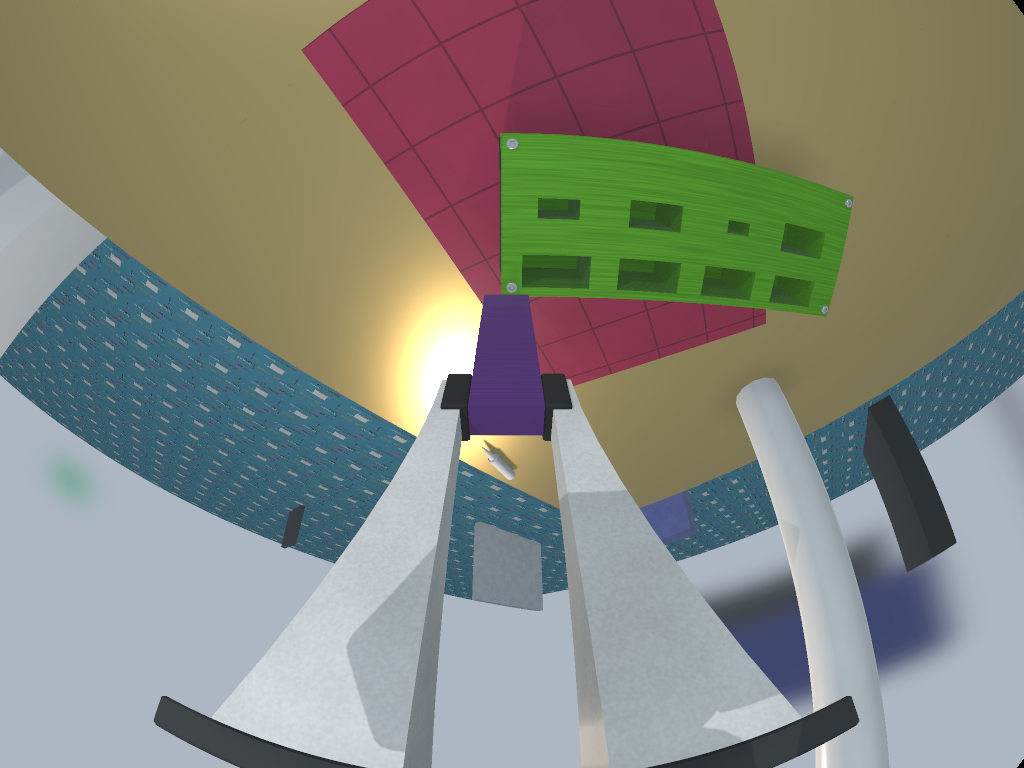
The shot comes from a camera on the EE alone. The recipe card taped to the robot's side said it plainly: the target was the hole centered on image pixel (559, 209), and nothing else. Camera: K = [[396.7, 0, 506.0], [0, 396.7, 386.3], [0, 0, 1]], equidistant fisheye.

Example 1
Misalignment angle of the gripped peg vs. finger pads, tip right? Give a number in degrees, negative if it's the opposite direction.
0
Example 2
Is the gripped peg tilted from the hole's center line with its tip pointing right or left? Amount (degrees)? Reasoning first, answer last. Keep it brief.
Tip at (506, 304)
50 mm back along its center line: (506, 352)
If it were straight, that would be at (506, 352)
The difference has a component of 0.0 px right
At about 2.77 px/mm, that's 0.0 / 2.77 = 0.0 mm
Its tail end leans asin(0.0 / 50) = 0° that way
So: 0 degrees
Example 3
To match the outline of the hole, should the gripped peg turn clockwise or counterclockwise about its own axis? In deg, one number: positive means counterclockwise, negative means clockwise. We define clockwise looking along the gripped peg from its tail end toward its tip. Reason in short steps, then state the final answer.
Across its tip, its midline runs from (484, 304) to (528, 304)
Matched to the hole, that would run from (484, 304) to (528, 304)
So it's rolled about 0°
So: 0
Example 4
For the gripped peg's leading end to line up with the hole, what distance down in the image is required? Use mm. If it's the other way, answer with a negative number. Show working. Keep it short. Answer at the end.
Tip at (506, 304), hole at (559, 209)
Gap along the axis ≈ 22.1 mm
Pushed straight in, it lands at (506, 289)
Its miss has a component of 81.9 px down in the image
Scale that way ≈ 1.89 px/mm
Offset = 81.9 / 1.89 = 43.3 mm
So: -43.3
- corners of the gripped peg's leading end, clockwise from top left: (484, 294), (528, 294), (528, 314), (484, 314)
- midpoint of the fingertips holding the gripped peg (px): (506, 390)
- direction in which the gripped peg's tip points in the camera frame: [0.00, -0.54, 0.84]
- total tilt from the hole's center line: 0 degrees
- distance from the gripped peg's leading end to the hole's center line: 50.4 mm
